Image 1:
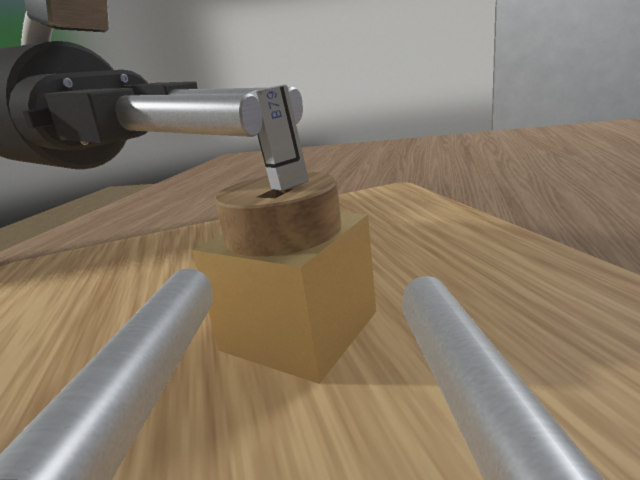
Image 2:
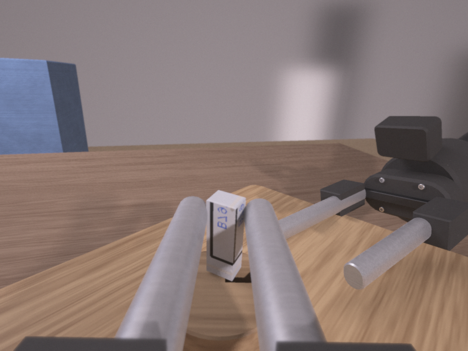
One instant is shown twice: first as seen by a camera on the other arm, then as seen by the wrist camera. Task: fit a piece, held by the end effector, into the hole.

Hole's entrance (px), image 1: (275, 192)
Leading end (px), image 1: (290, 185)
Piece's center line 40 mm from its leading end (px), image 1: (268, 95)
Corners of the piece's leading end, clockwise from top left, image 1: (273, 189), (297, 181), (307, 182), (282, 190)
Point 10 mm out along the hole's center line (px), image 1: (271, 170)
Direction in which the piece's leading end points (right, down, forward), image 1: [0.21, 0.92, 0.32]
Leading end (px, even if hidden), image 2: (224, 269)
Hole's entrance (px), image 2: (240, 274)
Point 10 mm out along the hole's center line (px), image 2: (241, 258)
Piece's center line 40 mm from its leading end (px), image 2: (226, 203)
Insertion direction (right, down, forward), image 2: [-0.04, 0.94, 0.34]
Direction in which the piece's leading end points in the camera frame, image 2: [-0.04, 0.90, 0.44]
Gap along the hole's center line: 0.9 mm
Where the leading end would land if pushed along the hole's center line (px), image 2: (223, 271)
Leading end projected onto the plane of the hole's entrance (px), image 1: (290, 187)
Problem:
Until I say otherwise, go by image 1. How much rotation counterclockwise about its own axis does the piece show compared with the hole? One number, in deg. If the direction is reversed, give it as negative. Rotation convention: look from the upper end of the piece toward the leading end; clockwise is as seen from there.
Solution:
-26
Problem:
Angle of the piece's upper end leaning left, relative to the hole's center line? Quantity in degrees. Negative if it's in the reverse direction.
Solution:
5
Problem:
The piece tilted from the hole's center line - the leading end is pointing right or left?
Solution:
Right
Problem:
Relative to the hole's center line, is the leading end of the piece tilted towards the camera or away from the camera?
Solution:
Towards
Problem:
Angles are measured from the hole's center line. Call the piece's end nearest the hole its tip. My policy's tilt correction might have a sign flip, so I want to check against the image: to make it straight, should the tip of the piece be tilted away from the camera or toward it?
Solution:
The tip should be tilted away from the camera.
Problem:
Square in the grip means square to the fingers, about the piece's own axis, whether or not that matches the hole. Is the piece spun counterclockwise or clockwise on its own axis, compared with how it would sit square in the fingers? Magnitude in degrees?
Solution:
Clockwise, 26 degrees
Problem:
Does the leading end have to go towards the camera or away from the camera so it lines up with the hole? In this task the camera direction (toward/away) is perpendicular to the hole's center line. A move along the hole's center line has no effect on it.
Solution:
Towards
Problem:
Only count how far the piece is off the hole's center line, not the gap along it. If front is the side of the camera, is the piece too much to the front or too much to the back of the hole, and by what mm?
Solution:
Too much to the back, 4.9 mm.
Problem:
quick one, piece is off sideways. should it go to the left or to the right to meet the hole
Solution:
to the left
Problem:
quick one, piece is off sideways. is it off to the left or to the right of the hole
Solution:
to the right
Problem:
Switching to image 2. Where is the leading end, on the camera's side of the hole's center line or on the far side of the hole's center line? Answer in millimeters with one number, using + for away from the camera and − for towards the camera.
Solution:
2.2
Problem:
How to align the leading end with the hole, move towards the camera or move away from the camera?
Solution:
Towards
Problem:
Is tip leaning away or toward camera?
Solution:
away
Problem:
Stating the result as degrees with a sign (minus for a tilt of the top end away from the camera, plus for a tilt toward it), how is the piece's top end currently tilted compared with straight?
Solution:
+6°
